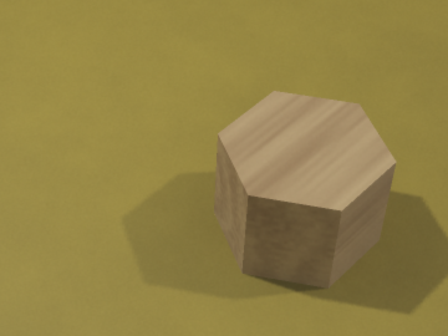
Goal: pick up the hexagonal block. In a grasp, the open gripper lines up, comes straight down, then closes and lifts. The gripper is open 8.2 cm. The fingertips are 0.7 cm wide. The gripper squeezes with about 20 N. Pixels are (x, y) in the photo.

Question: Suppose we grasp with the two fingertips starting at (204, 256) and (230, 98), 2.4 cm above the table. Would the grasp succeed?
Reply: No.
